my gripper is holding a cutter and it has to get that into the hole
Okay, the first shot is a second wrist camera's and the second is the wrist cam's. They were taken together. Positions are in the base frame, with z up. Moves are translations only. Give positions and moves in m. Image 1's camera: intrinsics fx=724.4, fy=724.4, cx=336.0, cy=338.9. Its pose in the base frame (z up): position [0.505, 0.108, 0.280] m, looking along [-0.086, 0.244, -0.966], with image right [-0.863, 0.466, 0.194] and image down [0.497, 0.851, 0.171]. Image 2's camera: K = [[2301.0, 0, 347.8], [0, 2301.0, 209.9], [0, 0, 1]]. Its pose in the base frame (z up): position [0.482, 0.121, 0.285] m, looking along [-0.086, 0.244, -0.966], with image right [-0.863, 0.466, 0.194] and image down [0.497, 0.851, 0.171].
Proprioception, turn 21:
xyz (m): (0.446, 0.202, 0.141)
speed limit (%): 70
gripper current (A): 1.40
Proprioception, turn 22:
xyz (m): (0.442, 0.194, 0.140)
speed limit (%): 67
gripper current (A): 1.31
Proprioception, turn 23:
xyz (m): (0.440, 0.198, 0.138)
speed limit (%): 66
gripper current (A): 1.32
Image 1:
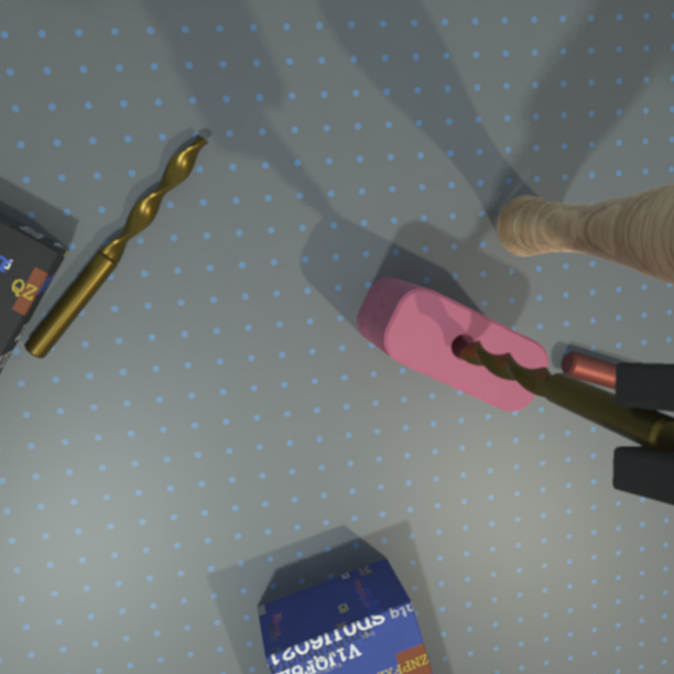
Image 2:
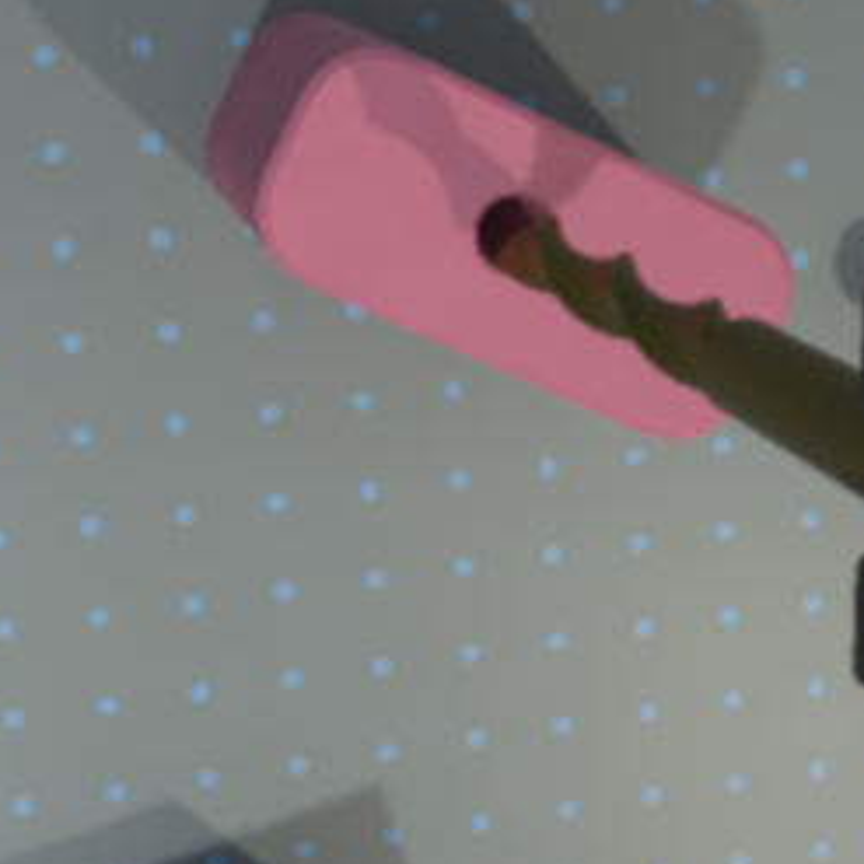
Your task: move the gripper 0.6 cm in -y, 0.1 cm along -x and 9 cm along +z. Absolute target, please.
(0.439, 0.192, 0.228)
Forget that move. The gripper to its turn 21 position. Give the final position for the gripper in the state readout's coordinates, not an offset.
(0.446, 0.202, 0.141)
